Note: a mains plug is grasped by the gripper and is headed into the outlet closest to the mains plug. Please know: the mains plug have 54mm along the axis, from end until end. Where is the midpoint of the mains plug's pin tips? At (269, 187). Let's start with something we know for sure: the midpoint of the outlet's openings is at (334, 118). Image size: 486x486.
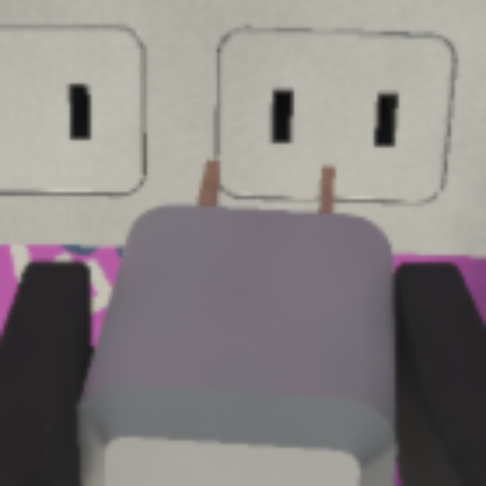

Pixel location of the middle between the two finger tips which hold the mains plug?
(241, 333)
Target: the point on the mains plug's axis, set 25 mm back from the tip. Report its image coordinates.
(255, 304)
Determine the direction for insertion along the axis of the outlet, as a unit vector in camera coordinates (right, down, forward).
[0.03, -0.56, 0.83]
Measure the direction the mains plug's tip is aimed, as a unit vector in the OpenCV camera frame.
[0.09, -0.56, 0.83]
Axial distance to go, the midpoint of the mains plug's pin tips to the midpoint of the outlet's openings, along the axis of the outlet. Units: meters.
0.0181 m
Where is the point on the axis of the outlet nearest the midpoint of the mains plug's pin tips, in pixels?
(341, 185)
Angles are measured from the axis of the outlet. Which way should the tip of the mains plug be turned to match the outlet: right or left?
Left
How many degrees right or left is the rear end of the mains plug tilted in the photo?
4° left.
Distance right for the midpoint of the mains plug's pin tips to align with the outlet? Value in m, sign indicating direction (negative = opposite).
0.0079
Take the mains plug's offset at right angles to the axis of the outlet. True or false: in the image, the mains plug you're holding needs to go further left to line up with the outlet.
False
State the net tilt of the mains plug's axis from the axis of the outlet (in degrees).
4
